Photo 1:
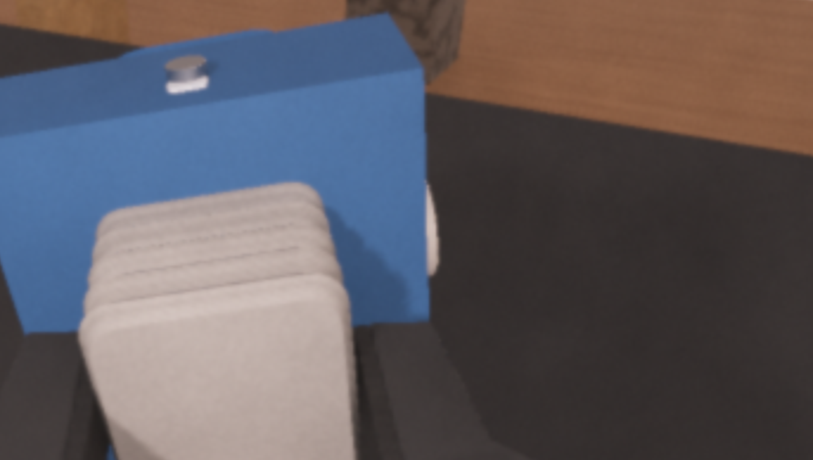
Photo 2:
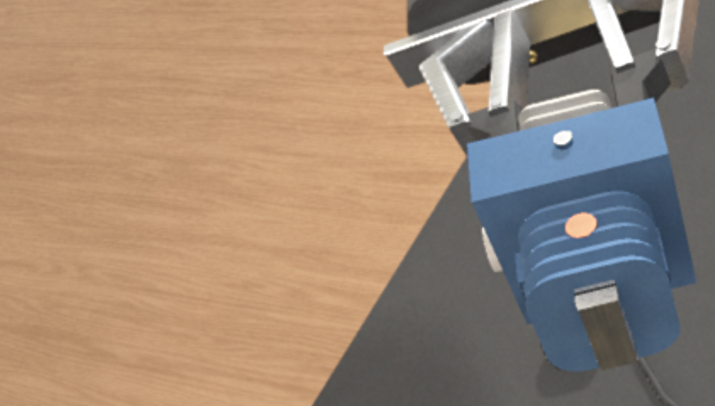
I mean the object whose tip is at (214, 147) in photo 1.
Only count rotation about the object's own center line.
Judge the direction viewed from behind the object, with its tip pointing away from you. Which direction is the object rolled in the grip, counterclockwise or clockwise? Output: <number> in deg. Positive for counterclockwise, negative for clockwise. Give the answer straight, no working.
+7

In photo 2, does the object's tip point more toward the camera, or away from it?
Toward
